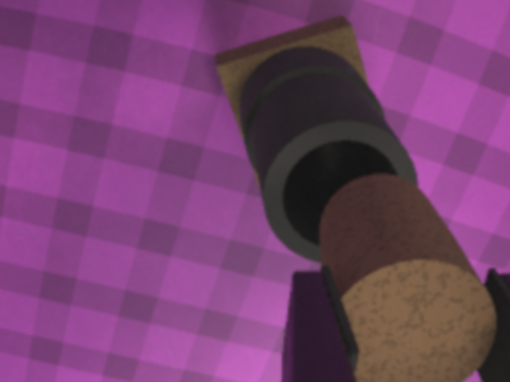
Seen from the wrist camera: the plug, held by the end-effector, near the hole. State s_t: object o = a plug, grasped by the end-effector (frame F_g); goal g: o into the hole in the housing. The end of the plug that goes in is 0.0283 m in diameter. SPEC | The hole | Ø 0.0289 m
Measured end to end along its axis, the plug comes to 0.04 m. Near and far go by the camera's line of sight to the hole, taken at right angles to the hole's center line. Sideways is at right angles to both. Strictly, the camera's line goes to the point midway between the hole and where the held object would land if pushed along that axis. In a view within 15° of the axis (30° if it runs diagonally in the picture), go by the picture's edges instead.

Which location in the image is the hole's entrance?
(342, 196)
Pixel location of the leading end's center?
(378, 228)
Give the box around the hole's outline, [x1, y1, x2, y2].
[282, 140, 400, 248]
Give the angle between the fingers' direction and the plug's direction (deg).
7°
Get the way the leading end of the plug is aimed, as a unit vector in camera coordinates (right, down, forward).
[0.12, -0.56, 0.82]
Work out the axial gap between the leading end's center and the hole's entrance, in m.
0.0181 m
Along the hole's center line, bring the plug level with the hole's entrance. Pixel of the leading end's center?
(361, 192)
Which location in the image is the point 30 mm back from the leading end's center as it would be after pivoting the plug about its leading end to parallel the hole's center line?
(413, 308)
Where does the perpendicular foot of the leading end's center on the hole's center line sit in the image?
(357, 233)
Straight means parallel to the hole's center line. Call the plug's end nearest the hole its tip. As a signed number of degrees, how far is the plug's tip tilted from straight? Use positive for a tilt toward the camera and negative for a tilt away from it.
-3°
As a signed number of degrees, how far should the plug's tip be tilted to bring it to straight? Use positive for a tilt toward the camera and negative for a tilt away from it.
+3°
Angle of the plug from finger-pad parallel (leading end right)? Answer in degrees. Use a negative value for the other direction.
7
